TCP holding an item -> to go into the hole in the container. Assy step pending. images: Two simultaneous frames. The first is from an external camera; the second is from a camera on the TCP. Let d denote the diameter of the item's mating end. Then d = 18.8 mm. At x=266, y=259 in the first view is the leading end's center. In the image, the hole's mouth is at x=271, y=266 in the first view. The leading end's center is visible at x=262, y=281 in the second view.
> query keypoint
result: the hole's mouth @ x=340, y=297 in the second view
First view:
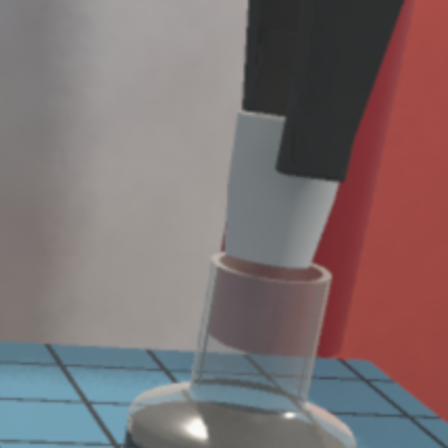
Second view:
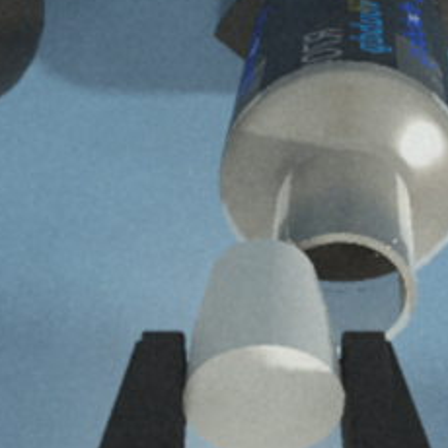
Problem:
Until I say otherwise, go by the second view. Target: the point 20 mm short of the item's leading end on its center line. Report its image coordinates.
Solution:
x=263, y=380
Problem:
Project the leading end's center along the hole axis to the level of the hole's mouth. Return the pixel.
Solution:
x=264, y=265
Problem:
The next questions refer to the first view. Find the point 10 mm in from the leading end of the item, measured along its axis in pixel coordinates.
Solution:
x=278, y=202
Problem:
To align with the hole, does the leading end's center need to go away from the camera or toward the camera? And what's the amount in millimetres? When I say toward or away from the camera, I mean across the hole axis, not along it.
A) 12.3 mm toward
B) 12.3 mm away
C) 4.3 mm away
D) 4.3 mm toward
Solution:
B
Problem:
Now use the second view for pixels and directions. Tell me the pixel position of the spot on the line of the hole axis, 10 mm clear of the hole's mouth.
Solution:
x=339, y=339
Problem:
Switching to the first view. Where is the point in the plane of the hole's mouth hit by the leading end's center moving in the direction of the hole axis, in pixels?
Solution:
x=262, y=281
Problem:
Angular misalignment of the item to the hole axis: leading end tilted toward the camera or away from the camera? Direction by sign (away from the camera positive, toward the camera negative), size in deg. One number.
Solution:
-6
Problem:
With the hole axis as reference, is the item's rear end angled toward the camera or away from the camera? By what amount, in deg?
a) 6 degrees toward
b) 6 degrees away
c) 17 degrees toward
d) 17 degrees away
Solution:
b
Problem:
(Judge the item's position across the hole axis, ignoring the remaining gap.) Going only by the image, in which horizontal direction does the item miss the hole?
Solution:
Leftward
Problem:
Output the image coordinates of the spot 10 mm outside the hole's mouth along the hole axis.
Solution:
x=280, y=213
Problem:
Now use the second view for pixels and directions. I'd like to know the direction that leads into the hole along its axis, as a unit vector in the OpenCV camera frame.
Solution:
[0.09, -0.66, 0.75]
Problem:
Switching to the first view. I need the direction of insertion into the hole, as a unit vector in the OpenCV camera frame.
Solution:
[-0.11, 0.91, 0.40]
